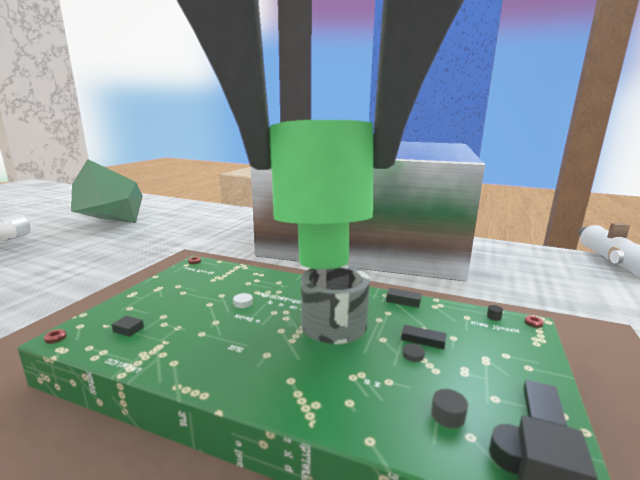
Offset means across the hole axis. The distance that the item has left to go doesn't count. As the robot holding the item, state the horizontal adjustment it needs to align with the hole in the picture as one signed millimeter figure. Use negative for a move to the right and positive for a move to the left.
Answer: -3.0 mm
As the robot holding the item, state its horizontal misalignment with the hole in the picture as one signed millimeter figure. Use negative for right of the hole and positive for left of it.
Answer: +3.0 mm
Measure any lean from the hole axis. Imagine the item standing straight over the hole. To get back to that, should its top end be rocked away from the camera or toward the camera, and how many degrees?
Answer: Toward the camera, 8 degrees.
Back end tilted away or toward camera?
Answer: away
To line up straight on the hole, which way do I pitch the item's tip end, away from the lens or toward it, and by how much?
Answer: Away from the lens, 8°
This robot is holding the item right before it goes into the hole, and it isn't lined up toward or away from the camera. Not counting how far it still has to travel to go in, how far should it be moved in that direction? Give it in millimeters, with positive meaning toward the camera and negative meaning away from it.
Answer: +6.9 mm
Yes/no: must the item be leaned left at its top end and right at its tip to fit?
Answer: no
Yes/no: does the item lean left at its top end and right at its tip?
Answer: yes
